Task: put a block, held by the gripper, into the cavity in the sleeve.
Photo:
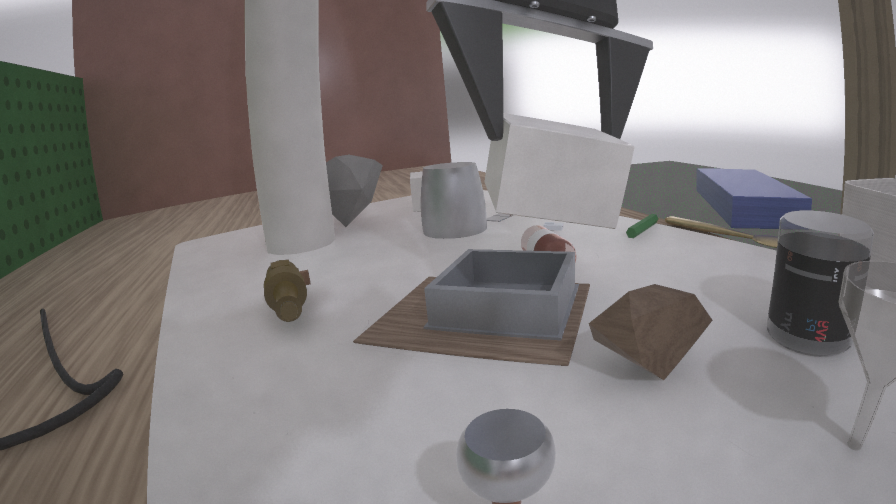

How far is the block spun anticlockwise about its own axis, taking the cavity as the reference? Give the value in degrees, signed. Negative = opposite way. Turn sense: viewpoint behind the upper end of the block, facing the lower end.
22
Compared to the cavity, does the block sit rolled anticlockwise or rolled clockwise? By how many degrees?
Anticlockwise, 22°
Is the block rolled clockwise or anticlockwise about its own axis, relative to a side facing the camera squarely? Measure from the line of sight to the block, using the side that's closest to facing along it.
Anticlockwise
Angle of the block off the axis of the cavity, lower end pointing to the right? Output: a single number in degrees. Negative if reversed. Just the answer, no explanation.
-13
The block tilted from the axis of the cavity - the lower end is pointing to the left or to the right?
Left
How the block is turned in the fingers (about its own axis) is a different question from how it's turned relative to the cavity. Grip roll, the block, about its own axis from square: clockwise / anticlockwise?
Clockwise
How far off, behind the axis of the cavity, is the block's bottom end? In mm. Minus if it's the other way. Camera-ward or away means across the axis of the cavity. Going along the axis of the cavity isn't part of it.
-8
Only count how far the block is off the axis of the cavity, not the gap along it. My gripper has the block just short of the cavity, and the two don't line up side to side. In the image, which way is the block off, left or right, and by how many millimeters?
Right, 22 mm
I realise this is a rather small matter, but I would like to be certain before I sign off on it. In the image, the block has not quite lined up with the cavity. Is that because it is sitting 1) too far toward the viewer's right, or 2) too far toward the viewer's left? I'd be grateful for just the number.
1
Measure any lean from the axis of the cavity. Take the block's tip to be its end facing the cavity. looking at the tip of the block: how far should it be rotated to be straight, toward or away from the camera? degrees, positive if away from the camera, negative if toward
-3°
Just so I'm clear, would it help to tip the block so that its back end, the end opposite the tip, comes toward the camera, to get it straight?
No
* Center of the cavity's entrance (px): (506, 268)
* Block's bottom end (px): (544, 203)
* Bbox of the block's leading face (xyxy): [485, 183, 614, 228]
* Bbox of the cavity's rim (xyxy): [435, 251, 567, 290]
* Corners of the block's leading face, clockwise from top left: (485, 183), (581, 196), (614, 228), (496, 213)
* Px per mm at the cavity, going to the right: 1.8
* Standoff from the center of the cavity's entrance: 36 mm
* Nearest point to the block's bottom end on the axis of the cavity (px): (502, 202)
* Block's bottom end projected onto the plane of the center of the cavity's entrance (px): (547, 271)
